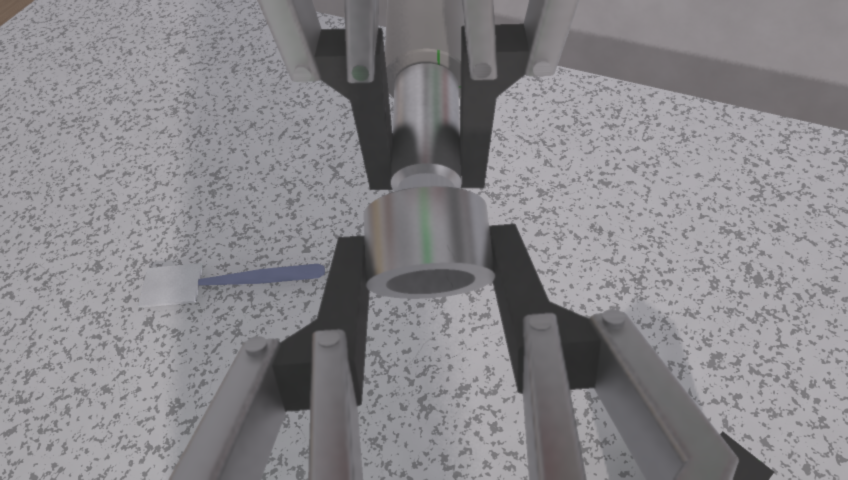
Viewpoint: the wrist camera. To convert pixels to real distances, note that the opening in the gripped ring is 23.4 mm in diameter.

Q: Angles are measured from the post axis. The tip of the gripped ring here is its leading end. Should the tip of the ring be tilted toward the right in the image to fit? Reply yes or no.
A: yes

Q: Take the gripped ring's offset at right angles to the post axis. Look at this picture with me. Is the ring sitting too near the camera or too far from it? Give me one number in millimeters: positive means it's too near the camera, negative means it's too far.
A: +12 mm

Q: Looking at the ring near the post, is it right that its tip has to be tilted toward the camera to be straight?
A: No

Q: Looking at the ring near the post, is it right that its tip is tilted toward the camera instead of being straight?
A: Yes

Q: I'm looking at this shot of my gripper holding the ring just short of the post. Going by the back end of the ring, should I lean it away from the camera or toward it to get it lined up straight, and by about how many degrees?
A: Toward the camera, 8°
